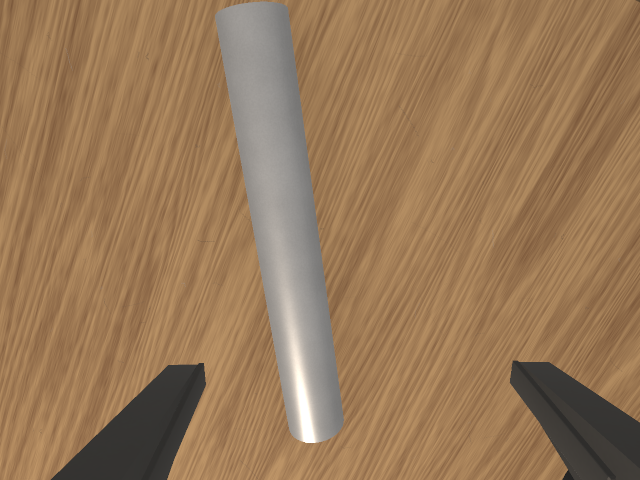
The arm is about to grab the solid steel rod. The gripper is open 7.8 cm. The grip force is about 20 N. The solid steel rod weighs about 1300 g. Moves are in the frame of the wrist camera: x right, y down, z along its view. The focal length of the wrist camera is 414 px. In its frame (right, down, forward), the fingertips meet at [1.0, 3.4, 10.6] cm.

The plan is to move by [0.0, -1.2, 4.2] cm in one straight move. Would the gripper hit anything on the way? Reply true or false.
false

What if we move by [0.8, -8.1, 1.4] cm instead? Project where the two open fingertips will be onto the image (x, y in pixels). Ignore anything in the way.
[247, 77] and [517, 76]

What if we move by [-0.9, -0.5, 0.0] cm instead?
[169, 352] and [475, 350]
